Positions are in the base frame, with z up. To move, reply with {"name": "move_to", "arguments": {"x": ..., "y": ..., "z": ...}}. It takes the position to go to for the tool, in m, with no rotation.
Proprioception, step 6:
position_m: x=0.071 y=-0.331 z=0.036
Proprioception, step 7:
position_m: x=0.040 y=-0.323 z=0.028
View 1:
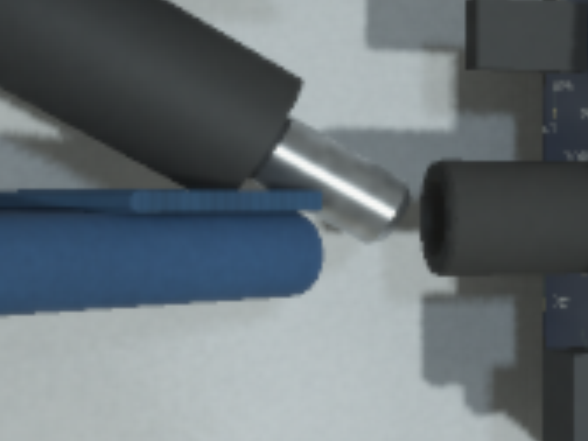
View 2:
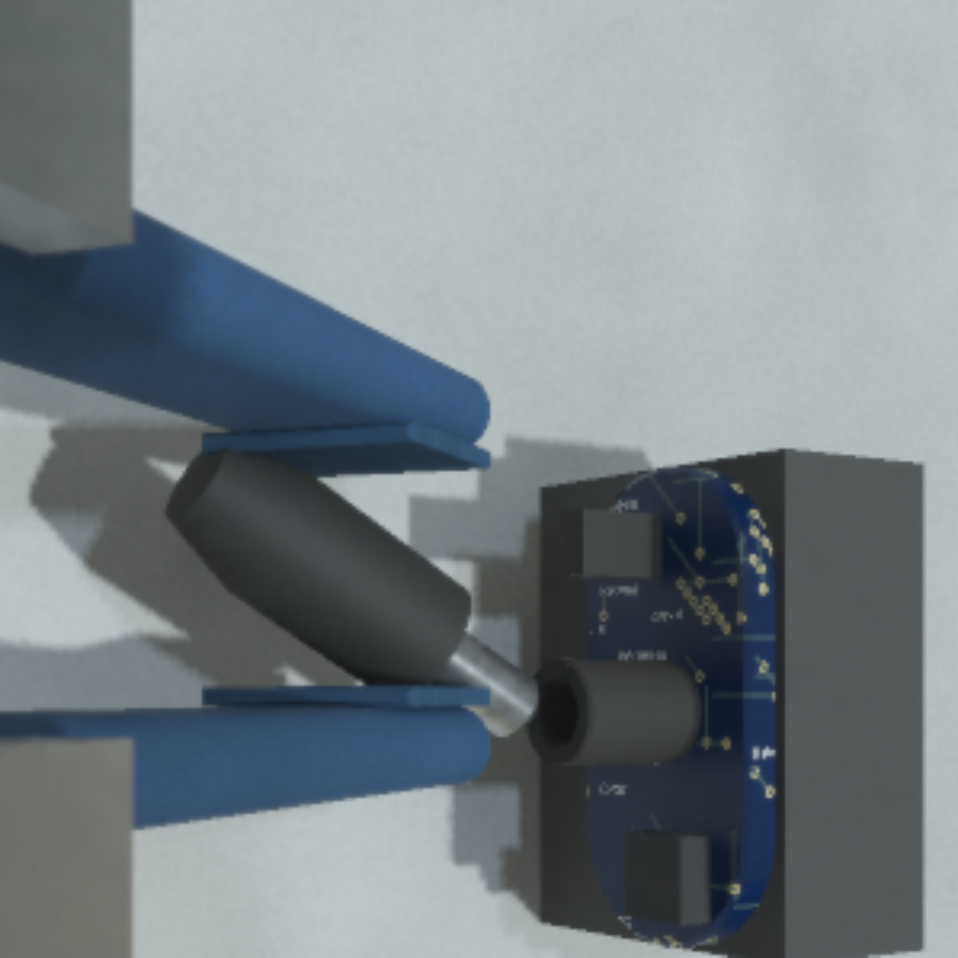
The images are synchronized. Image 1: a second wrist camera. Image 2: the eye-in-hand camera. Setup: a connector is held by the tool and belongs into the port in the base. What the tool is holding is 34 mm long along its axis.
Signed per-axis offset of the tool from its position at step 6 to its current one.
x=-0.031 y=0.008 z=-0.008
